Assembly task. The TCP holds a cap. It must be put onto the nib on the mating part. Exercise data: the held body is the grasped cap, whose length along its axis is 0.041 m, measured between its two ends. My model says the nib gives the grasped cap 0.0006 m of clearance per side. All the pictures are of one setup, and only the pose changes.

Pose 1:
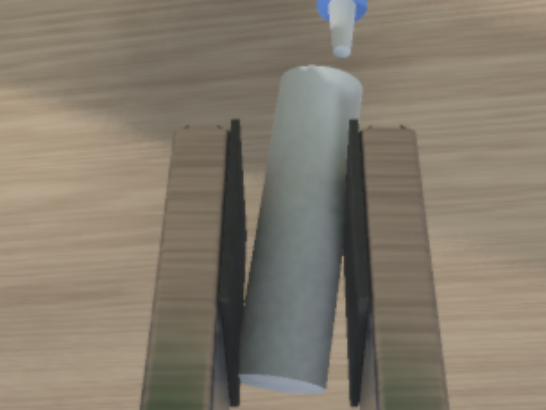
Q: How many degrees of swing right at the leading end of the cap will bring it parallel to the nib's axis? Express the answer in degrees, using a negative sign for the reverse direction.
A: -6.4

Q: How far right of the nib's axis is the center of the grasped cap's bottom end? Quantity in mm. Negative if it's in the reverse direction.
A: -2.8

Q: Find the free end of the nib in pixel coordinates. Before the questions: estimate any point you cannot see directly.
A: [341, 51]

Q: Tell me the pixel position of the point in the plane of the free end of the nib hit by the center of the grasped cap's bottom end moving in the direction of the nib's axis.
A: [322, 46]

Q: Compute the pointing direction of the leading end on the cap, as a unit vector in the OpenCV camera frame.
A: [0.14, -0.90, 0.42]

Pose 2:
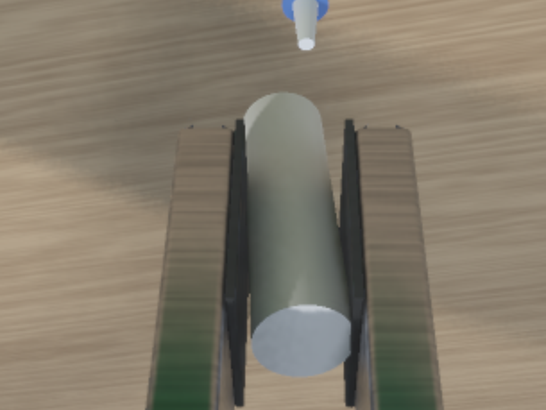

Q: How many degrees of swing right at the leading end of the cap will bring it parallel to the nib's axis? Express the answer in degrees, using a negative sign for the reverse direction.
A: 3.5

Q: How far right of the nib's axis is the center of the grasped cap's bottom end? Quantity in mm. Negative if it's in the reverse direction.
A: -3.9

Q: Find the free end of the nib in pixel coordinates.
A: [306, 44]

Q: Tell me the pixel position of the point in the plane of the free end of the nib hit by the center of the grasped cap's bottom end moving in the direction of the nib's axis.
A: [281, 47]

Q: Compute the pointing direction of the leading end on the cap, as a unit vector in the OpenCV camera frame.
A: [-0.07, -0.56, 0.82]

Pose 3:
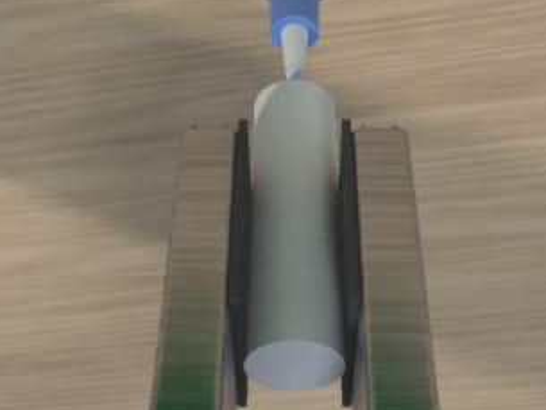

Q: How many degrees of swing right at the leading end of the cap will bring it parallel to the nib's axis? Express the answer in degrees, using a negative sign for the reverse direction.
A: 0.0

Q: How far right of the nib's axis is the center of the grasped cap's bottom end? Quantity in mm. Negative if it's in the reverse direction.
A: 0.0

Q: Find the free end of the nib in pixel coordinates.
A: [294, 75]

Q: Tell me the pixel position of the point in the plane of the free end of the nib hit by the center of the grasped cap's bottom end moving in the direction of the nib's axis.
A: [294, 75]

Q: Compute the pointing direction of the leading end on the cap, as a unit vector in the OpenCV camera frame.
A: [0.00, -0.71, 0.70]

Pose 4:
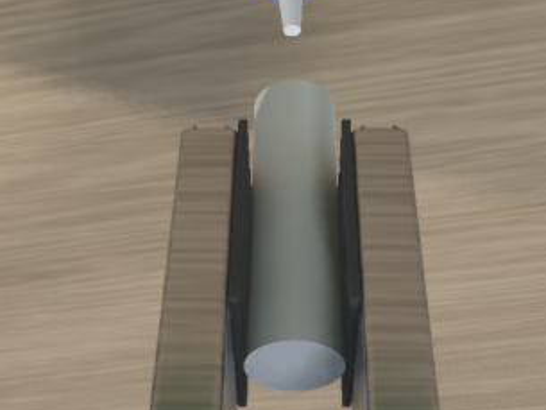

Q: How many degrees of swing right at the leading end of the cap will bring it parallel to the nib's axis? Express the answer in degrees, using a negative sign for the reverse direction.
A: -2.2

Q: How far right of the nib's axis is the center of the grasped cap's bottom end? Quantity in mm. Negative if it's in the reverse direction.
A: -0.3

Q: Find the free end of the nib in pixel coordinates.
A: [292, 30]

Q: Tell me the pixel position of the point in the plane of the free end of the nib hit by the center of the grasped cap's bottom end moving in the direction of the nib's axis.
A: [291, 41]

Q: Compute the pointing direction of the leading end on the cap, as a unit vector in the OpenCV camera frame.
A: [0.00, -0.71, 0.70]

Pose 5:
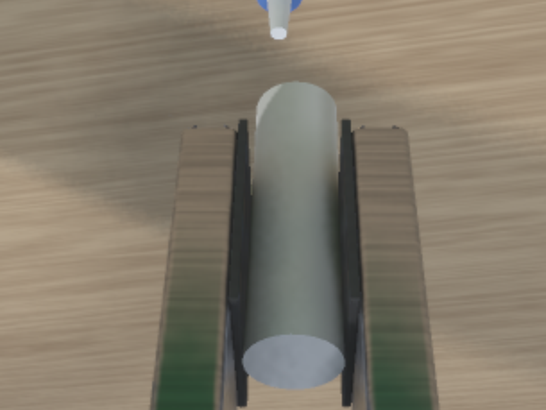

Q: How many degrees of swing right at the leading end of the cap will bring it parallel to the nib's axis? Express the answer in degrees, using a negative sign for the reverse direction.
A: -0.6

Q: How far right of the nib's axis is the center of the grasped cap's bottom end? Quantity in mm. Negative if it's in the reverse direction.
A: 2.8

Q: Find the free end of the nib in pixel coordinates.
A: [278, 33]

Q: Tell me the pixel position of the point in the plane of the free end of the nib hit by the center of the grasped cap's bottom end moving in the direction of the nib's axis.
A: [296, 32]

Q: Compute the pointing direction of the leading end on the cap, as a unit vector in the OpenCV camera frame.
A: [0.01, -0.69, 0.73]

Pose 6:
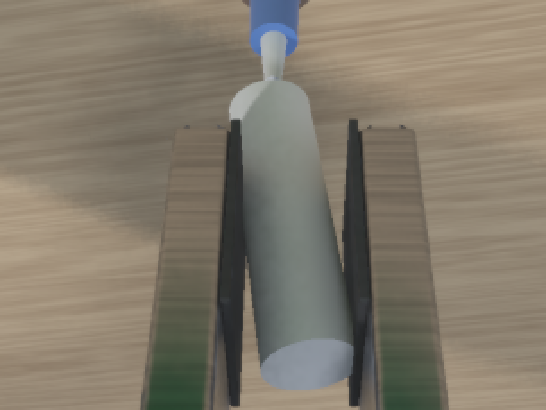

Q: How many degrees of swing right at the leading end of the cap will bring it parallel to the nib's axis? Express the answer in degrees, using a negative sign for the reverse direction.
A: 7.7

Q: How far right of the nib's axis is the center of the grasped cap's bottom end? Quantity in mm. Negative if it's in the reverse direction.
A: -0.5

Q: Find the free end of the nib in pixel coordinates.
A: [272, 82]

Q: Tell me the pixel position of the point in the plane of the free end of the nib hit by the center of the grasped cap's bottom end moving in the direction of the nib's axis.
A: [270, 70]

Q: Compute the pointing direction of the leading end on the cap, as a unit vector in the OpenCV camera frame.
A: [-0.13, -0.71, 0.69]
